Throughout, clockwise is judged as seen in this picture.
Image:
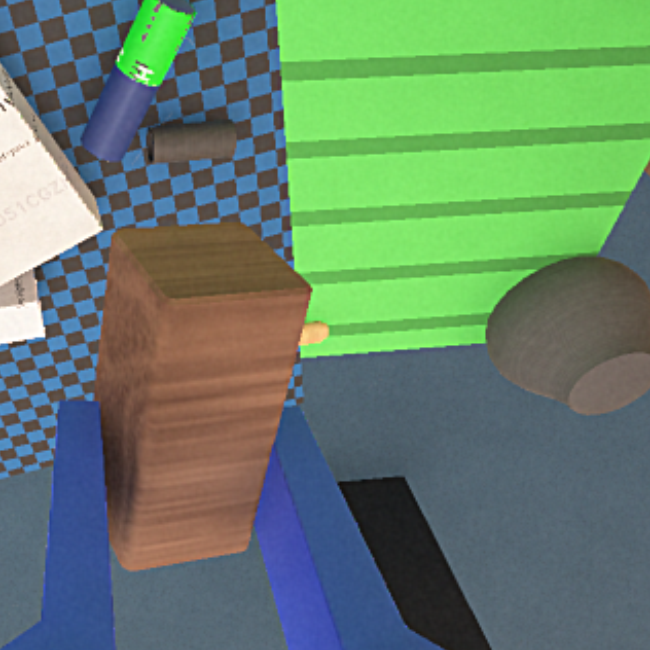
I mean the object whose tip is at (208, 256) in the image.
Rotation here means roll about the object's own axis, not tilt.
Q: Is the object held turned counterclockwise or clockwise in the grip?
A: Counterclockwise
